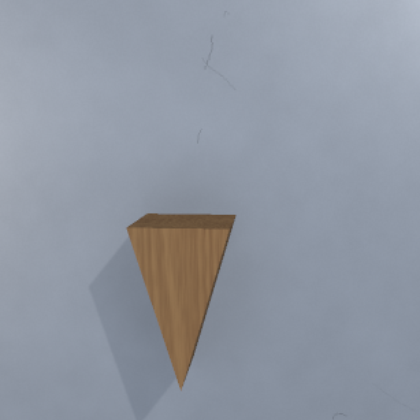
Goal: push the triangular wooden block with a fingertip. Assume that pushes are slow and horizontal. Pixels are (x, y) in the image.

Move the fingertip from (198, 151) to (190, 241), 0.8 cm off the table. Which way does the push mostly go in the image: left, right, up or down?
down

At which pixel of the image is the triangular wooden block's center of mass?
(186, 273)

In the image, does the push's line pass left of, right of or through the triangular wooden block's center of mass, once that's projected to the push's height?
Through it

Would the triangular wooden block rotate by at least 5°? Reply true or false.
false
